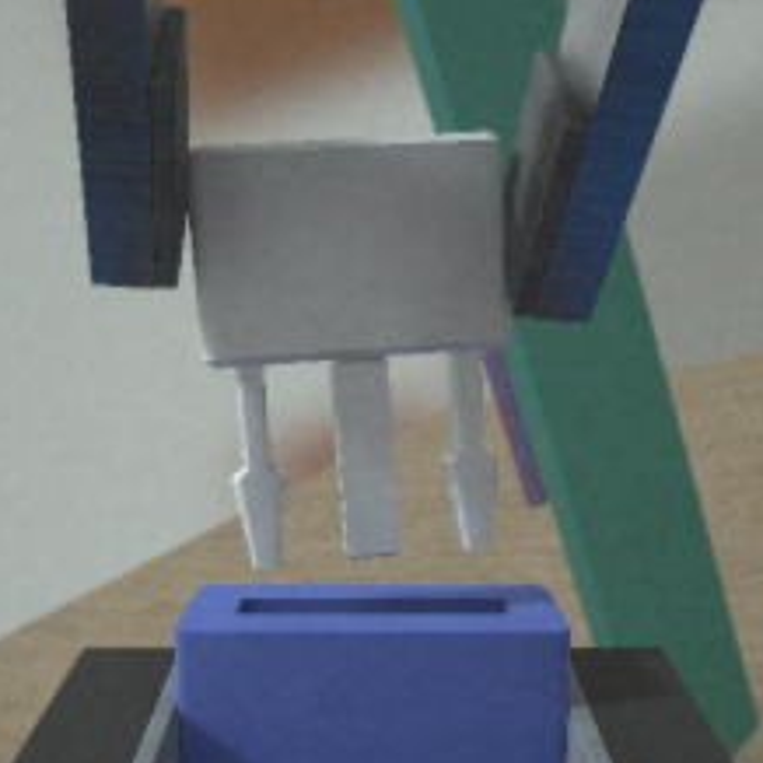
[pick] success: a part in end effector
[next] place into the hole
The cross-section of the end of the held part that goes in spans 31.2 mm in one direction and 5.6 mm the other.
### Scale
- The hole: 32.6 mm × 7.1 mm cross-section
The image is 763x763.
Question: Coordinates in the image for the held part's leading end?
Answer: (372, 553)
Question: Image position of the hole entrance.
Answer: (372, 606)
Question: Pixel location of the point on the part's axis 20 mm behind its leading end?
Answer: (359, 385)
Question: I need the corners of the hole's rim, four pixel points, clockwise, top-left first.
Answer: (241, 597), (503, 597), (511, 614), (233, 614)
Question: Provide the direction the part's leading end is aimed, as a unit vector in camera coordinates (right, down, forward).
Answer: [0.07, 0.98, 0.17]
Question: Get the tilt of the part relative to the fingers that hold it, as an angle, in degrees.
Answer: 40
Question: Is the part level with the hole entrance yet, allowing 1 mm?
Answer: no
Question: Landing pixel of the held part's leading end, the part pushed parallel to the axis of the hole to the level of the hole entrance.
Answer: (372, 606)
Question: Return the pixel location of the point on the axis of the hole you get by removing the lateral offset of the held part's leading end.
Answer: (372, 553)
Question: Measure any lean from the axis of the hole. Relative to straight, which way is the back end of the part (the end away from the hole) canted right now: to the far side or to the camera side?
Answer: Far side
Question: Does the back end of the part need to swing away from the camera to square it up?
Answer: No
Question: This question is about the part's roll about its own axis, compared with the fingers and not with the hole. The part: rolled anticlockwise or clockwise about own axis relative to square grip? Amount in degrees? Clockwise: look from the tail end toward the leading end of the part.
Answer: 0°
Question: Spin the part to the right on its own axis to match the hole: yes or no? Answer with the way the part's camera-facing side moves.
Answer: no
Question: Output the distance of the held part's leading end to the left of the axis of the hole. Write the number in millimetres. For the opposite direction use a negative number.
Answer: 0
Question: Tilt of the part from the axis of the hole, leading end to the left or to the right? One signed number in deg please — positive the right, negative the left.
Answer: +4
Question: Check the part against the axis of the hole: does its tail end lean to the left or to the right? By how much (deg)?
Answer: 4° left
